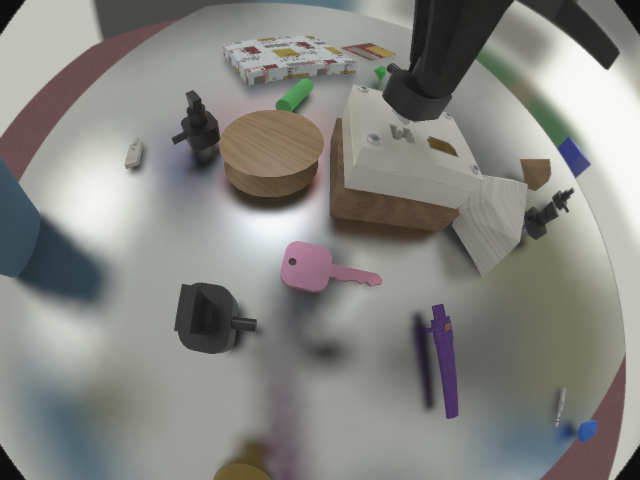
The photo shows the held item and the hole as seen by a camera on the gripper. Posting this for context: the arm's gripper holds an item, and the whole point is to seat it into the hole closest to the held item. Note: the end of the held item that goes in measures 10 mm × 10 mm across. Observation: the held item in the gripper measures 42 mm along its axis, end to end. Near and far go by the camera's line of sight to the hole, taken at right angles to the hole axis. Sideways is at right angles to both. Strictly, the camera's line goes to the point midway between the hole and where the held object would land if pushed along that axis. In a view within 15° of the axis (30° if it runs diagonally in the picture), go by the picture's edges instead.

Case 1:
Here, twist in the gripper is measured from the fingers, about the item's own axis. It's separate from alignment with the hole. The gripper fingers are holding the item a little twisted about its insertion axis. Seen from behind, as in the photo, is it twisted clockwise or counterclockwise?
Counterclockwise
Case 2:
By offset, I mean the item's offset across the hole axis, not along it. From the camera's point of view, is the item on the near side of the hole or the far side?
The far side.
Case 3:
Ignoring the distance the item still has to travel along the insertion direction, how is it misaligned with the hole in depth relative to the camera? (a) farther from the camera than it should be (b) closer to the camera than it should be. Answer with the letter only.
a
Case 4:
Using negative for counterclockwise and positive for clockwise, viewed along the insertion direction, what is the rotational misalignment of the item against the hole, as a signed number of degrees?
-31°
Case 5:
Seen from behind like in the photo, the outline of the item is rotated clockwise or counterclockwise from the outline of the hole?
counterclockwise
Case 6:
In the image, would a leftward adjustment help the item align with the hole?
No
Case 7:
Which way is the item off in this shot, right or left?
It's off to the left.
